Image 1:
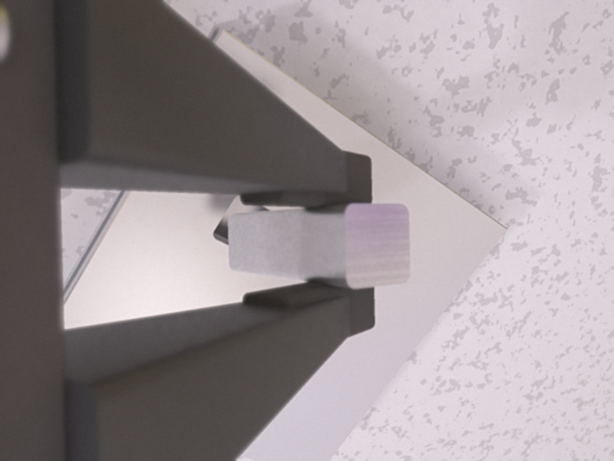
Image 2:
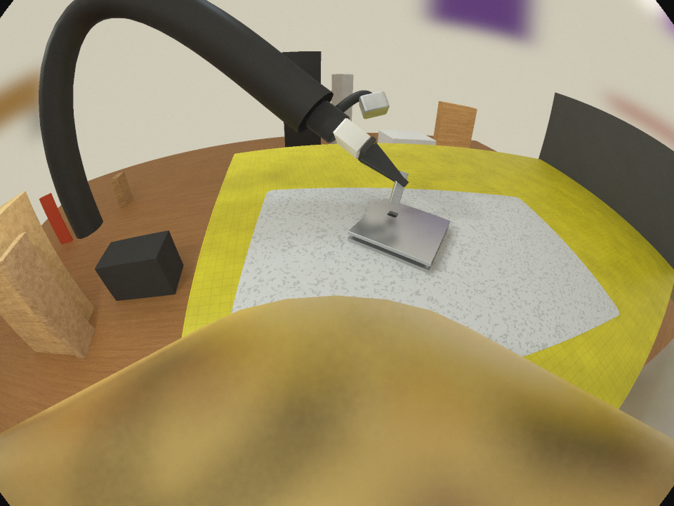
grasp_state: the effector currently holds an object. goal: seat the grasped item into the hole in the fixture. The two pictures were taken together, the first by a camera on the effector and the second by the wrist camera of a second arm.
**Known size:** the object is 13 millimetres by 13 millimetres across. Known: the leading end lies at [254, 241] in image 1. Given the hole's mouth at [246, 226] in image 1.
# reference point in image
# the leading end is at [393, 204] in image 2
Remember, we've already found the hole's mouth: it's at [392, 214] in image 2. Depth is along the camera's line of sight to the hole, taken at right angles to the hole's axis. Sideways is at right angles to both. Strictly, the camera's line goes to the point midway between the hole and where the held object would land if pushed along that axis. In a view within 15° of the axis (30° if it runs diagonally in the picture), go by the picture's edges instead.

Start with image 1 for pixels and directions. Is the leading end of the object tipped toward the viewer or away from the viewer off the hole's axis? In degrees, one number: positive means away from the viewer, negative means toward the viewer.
16

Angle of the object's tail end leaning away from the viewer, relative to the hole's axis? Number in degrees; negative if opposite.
-16

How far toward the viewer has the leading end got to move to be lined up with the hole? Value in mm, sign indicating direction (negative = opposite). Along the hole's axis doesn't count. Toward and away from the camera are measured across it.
-2.5

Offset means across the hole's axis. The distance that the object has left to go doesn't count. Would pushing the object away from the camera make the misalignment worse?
No

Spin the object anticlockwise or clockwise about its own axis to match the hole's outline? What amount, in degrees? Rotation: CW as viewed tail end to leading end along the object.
26° clockwise

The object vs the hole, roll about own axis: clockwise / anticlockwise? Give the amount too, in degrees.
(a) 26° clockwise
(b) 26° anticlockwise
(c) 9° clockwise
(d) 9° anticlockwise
b

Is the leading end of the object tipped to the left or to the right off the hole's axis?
left

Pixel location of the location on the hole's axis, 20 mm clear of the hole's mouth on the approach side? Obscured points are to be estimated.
[264, 262]

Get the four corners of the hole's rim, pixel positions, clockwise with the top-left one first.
[238, 192], [281, 216], [253, 257], [210, 236]

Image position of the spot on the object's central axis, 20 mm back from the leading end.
[299, 242]

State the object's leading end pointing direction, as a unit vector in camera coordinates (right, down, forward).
[-0.53, 0.01, 0.85]

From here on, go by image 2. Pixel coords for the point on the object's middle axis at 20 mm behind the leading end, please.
[397, 189]

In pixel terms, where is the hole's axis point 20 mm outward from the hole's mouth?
[395, 200]

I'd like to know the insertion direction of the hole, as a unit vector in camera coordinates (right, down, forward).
[-0.02, 0.76, 0.65]

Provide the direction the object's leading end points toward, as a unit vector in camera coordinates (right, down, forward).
[-0.27, 0.92, 0.28]

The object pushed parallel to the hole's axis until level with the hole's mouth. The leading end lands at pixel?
[391, 213]

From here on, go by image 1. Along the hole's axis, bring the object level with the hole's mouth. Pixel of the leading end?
[242, 218]

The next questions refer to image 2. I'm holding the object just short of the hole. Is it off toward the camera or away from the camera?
It's off away from the camera.

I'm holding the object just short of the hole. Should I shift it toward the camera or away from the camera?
I should shift it toward the camera.
